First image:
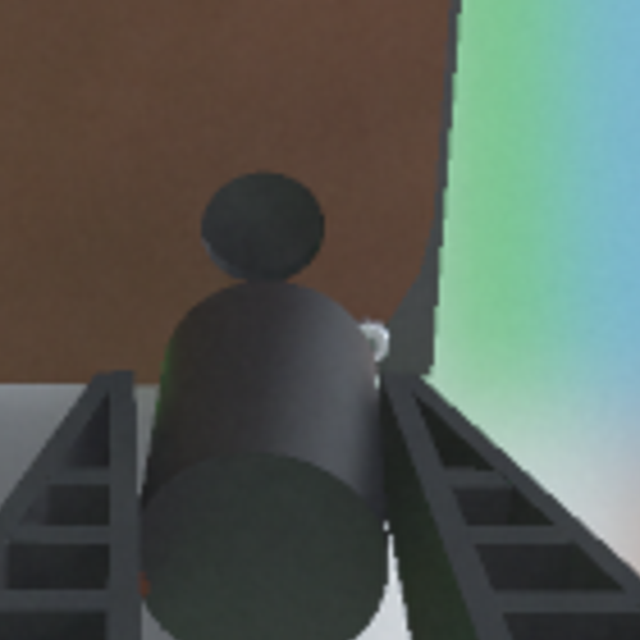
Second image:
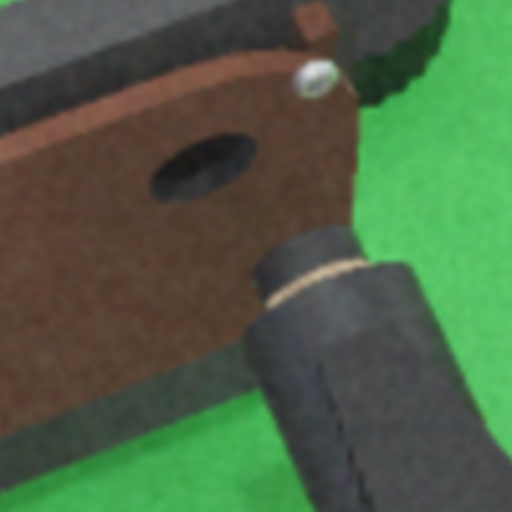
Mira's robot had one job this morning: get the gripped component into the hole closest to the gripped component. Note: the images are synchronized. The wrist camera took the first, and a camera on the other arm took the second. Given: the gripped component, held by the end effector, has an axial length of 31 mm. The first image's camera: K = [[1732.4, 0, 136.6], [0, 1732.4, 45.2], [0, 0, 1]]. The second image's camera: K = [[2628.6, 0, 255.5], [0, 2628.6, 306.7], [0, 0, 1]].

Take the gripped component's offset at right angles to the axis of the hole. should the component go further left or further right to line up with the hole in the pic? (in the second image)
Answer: further left
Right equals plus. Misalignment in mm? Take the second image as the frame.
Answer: 5 mm
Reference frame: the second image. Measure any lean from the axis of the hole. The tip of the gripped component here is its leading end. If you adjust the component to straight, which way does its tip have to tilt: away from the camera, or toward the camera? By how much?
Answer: Away from the camera, 4.5 degrees
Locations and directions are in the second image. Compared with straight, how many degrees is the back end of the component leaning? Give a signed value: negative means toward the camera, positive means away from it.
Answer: +4.5°
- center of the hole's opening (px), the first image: (263, 228)
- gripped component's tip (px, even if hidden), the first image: (271, 342)
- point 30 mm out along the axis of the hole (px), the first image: (284, 405)
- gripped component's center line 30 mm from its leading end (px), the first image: (260, 552)
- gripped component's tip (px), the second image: (302, 253)
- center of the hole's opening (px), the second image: (203, 168)
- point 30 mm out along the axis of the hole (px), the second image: (335, 438)
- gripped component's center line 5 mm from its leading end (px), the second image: (323, 300)
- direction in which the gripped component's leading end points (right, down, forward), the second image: [-0.39, -0.87, 0.31]
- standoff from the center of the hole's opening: 12 mm
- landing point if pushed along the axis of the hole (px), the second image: (250, 149)
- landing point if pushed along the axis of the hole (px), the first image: (263, 276)
